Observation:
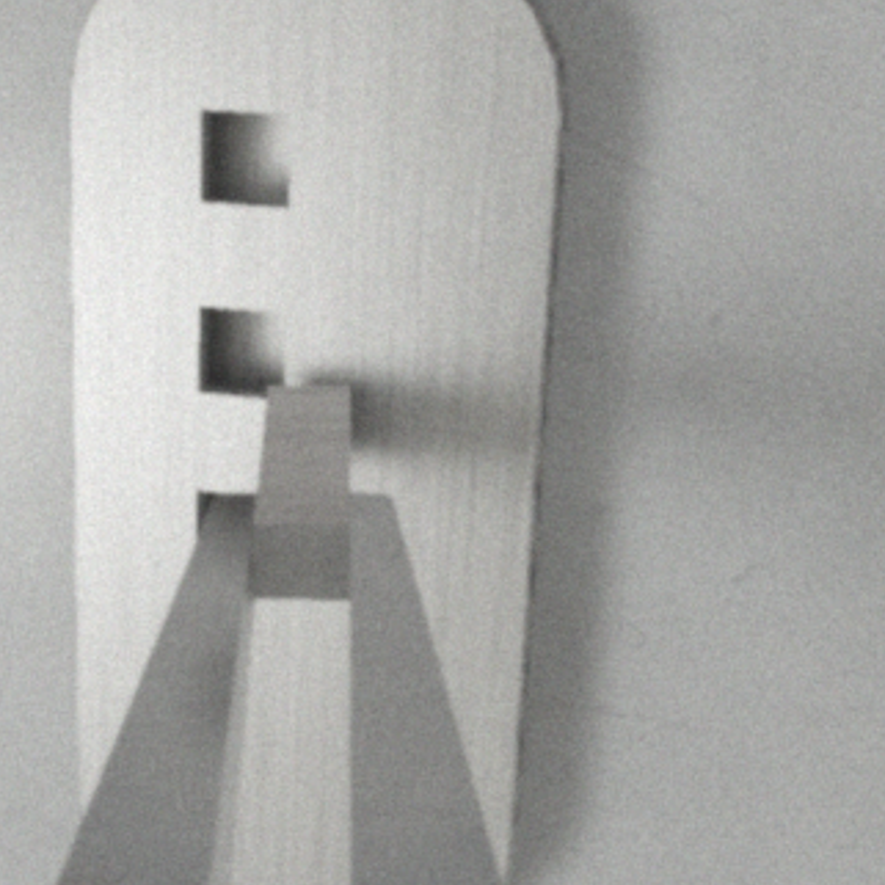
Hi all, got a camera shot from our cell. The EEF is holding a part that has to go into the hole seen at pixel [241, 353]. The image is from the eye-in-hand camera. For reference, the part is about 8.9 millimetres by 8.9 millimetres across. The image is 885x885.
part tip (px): [309, 421]
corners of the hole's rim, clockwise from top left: [198, 305], [286, 312], [284, 401], [197, 393]
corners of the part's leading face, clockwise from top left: [267, 385], [350, 386], [349, 455], [269, 454]
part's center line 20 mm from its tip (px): [303, 530]
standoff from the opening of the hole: 2 mm
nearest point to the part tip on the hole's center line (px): [235, 358]
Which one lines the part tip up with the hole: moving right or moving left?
left
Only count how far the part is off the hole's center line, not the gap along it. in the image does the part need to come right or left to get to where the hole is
left
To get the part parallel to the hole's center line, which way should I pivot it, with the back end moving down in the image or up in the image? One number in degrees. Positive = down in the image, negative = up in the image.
-15
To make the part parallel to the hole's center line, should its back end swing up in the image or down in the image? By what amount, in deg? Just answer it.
up, 15°
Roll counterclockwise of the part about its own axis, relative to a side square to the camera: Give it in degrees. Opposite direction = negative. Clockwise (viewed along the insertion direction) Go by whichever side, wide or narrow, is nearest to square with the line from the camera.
+3
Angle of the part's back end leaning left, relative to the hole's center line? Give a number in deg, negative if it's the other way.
-12
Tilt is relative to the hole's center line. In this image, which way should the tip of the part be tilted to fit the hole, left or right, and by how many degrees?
Right, 12 degrees
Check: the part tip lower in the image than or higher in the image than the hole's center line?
lower
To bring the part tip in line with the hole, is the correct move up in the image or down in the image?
up
